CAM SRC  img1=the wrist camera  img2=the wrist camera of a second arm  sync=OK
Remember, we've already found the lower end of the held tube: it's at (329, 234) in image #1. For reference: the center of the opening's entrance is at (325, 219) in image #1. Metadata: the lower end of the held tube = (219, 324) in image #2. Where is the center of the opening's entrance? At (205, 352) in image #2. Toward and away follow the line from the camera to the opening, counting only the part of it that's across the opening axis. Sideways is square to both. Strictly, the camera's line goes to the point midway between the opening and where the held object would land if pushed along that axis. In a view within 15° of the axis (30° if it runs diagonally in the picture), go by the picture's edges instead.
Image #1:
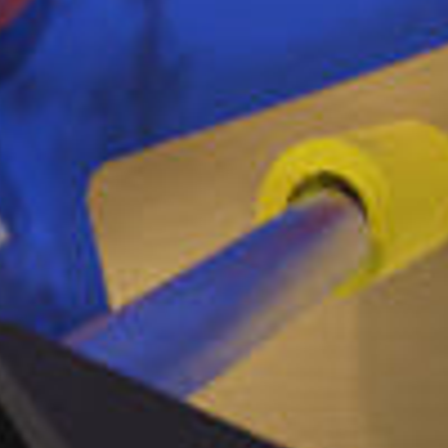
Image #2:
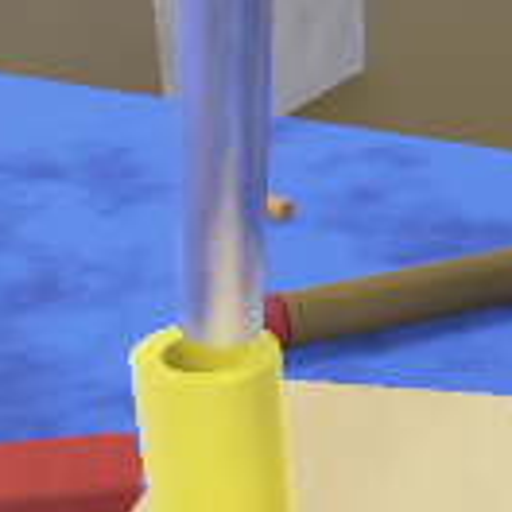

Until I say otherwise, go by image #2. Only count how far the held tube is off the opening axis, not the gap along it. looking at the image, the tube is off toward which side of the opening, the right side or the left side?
the right side

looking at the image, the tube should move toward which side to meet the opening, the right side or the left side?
the left side

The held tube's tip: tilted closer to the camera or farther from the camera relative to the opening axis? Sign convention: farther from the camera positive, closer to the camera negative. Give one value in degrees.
9

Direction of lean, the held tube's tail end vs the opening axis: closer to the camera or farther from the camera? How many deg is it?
9° closer

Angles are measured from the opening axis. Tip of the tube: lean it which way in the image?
Right

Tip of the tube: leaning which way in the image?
Left
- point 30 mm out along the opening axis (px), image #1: (190, 266)
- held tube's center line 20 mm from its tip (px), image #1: (234, 300)
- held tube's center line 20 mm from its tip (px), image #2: (222, 178)
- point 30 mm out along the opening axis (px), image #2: (179, 114)
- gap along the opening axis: 3 mm
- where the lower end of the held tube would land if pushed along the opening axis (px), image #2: (222, 348)
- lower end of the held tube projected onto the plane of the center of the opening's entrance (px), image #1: (340, 230)

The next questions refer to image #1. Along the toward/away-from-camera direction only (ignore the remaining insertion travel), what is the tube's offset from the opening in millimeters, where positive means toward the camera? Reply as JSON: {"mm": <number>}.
{"mm": 1}

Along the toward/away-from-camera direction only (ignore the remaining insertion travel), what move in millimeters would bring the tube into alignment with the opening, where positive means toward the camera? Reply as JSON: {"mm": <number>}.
{"mm": -1}
